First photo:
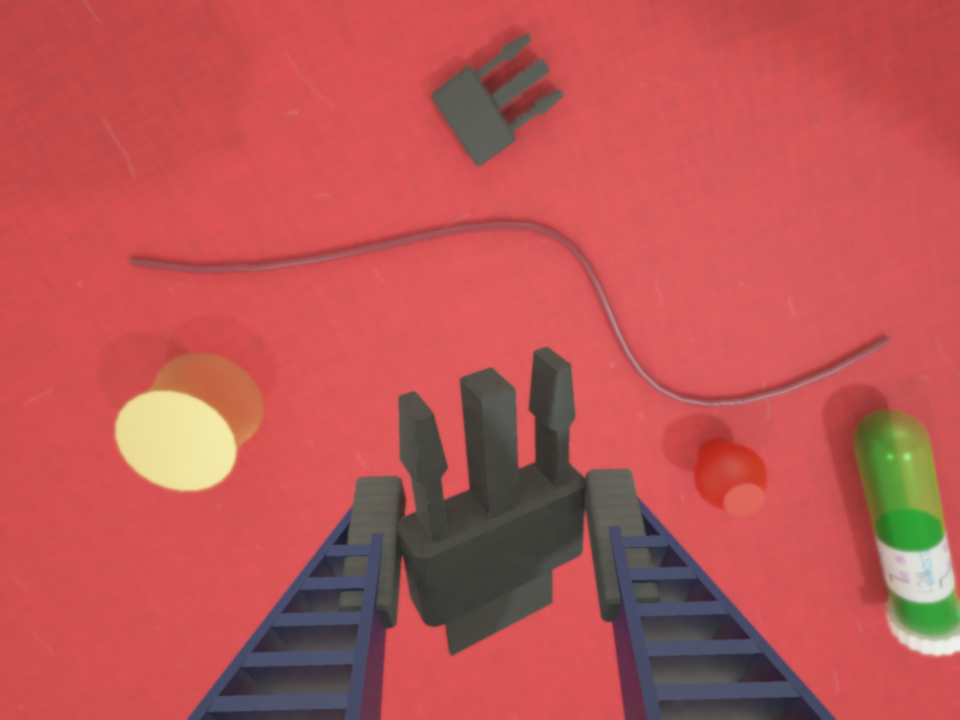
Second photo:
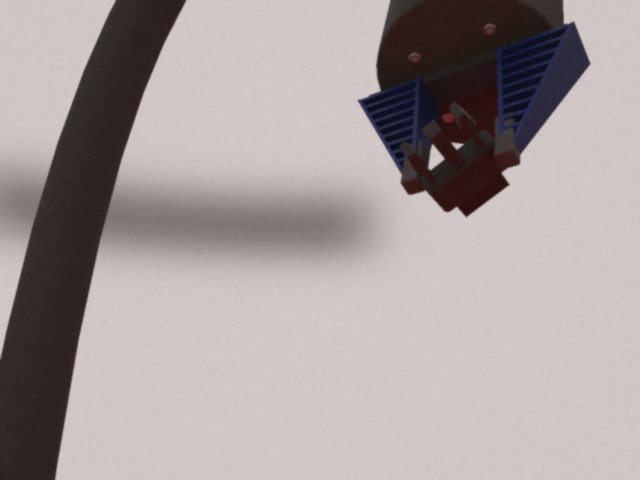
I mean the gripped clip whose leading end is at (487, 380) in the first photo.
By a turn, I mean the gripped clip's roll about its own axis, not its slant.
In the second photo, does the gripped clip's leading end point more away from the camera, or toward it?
toward
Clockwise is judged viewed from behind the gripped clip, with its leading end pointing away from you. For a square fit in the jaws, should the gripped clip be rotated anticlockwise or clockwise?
anticlockwise
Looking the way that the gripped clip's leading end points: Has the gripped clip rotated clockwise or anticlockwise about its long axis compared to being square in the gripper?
clockwise
